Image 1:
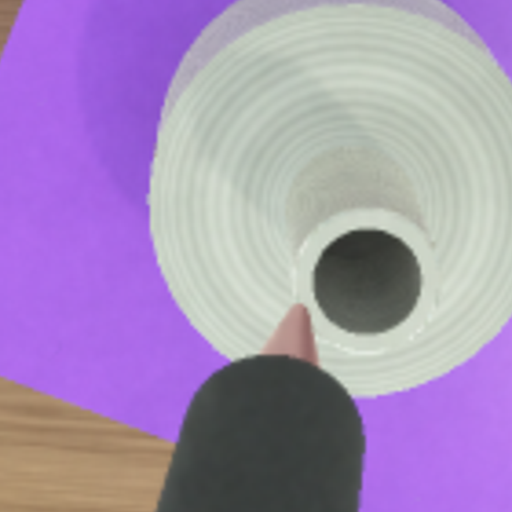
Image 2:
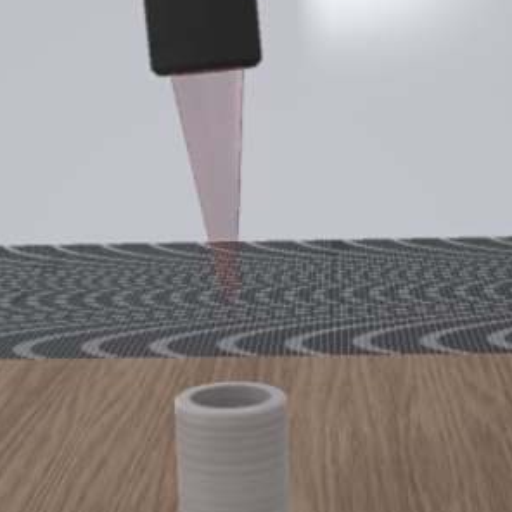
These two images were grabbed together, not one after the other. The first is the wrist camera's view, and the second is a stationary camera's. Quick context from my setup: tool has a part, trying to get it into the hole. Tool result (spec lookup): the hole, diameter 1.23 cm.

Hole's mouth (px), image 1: (367, 281)
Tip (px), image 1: (299, 313)
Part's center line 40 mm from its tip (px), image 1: (268, 463)
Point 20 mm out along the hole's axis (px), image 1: (378, 332)
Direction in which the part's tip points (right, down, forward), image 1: [0.07, -0.20, 0.98]
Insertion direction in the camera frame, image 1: [-0.02, -0.14, 0.99]
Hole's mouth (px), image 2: (230, 396)
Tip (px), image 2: (228, 295)
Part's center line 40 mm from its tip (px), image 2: (203, 30)
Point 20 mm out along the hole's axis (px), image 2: (226, 265)
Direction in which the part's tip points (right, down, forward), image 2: [0.09, 0.98, 0.15]
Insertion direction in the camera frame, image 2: [0.03, 0.97, 0.24]
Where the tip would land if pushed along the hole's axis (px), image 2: (231, 381)
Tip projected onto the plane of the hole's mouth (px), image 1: (295, 279)

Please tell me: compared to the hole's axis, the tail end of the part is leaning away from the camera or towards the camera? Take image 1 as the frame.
Away

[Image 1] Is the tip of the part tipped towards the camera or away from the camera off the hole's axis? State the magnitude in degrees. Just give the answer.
Towards, 3°

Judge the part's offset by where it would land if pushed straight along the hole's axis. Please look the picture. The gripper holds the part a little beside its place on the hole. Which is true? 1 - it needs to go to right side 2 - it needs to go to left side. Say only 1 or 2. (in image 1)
1

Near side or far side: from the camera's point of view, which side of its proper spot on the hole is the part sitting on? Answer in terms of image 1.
Near side

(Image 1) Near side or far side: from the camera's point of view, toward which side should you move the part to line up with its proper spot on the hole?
Far side

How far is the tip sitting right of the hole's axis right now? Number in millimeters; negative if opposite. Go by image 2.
+0.3
